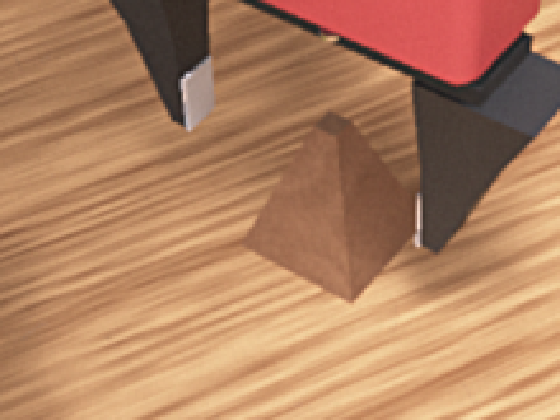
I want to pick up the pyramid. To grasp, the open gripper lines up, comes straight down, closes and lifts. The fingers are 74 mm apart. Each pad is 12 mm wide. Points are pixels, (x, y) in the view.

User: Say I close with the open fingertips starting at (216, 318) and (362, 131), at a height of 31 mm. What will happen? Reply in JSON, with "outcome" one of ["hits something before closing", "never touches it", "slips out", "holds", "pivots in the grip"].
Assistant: {"outcome": "holds"}
